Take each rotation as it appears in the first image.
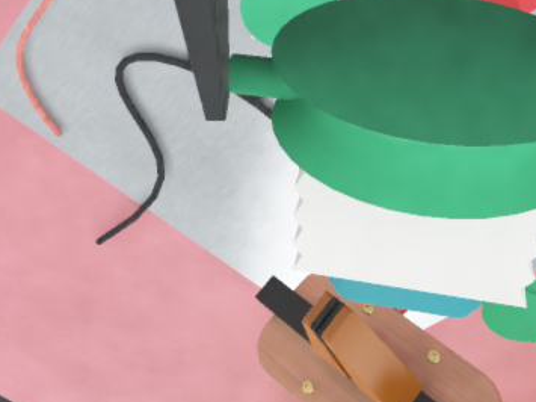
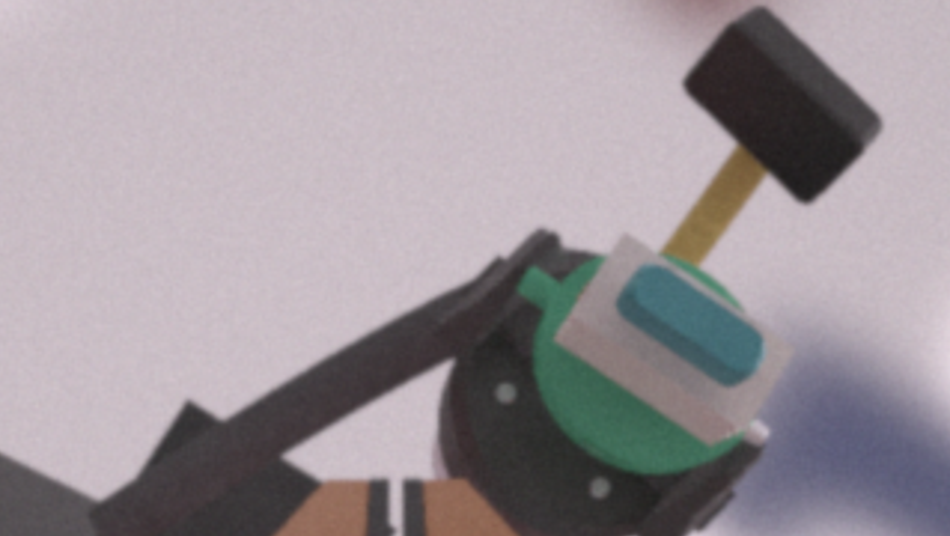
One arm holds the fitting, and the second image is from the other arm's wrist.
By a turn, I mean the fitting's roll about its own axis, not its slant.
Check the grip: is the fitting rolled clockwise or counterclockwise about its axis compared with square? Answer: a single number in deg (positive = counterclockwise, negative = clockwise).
-12
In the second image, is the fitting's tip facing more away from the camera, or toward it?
Toward
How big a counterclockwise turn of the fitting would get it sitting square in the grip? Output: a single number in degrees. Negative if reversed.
12
